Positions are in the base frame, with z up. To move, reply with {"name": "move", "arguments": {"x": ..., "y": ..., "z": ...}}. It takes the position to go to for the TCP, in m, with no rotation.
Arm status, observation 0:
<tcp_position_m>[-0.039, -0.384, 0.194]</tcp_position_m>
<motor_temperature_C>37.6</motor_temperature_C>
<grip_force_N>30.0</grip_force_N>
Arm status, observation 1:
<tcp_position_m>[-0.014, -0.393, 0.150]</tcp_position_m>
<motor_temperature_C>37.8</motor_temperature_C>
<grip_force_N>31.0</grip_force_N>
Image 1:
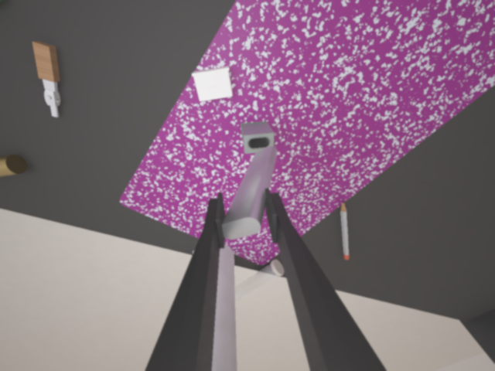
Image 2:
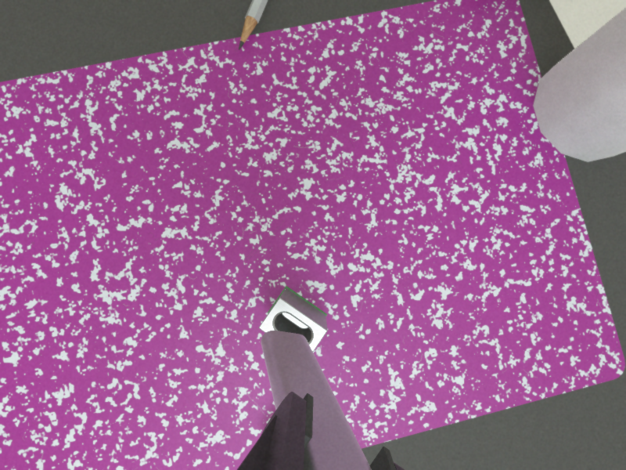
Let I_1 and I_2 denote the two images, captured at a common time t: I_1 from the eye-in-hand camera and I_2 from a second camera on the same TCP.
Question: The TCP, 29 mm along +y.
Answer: {"name": "move", "arguments": {"x": -0.014, "y": -0.364, "z": 0.150}}
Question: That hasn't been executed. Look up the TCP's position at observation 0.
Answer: [-0.039, -0.384, 0.194]
